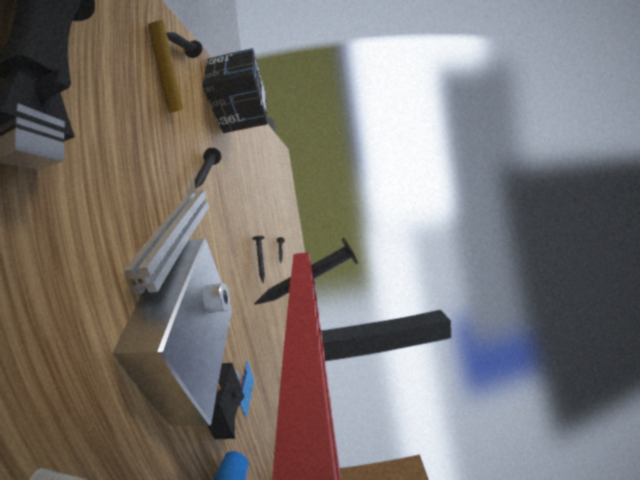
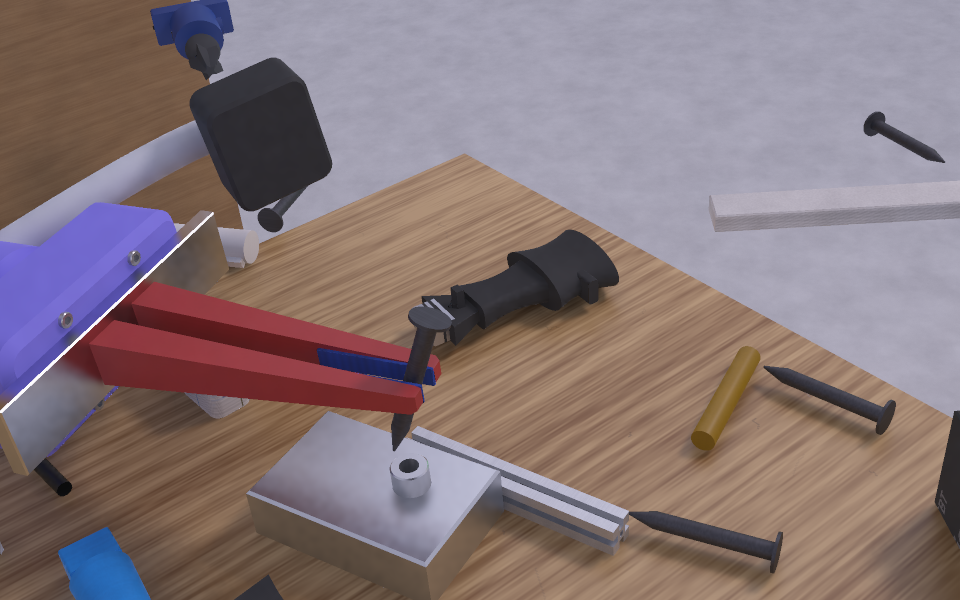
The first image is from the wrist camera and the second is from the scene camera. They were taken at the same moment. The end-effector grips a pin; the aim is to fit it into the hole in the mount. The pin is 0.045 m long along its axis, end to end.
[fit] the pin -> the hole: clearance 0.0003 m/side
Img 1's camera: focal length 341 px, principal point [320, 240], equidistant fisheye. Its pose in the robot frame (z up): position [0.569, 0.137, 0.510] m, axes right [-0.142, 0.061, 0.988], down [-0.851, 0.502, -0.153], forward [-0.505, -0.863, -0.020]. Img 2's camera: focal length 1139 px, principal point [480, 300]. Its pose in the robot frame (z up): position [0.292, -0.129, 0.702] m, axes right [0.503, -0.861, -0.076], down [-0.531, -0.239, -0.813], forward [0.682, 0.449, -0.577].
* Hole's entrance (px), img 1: [225, 296]
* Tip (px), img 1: [254, 304]
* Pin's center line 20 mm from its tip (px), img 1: [296, 280]
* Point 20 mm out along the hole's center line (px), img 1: [272, 290]
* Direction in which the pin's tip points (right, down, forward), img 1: [-0.87, 0.49, -0.02]
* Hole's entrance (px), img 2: [409, 465]
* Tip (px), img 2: [394, 450]
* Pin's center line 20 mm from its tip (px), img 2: [409, 393]
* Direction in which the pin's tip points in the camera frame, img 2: [-0.25, 0.86, 0.44]
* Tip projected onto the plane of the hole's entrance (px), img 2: [398, 477]
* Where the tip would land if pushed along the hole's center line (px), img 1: [229, 307]
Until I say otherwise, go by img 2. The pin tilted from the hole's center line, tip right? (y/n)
No
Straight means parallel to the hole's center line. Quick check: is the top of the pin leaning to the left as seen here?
No.
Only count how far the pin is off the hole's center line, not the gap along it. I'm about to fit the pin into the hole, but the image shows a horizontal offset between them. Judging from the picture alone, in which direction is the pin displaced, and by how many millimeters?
Left, 4 mm.
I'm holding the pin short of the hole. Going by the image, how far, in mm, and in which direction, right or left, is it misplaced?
4 mm, left
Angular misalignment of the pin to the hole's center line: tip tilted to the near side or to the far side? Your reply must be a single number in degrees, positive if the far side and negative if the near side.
-5.2
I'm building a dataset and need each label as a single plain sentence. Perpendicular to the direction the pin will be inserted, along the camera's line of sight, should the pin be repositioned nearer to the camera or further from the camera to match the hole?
It should be repositioned further from the camera.
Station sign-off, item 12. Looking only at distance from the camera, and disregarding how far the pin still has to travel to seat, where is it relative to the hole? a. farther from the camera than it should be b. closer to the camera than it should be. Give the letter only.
b
